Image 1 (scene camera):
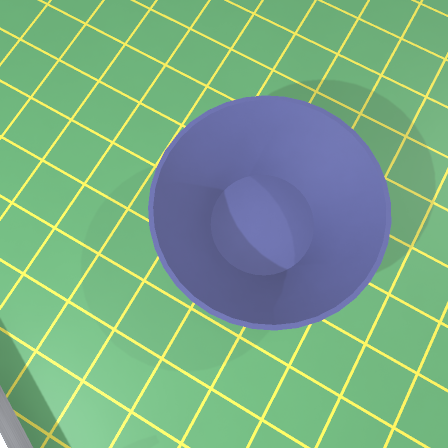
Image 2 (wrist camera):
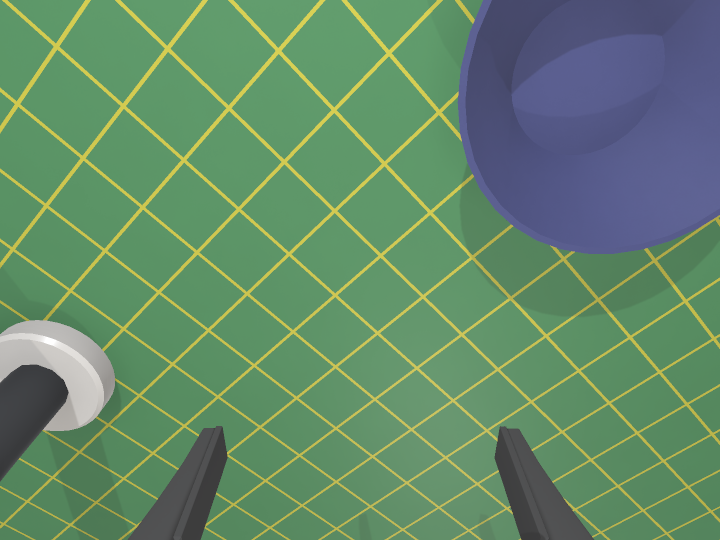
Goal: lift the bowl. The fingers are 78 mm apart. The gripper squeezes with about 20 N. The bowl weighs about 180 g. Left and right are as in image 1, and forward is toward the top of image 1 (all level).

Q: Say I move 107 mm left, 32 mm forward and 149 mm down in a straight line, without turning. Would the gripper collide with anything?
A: No.
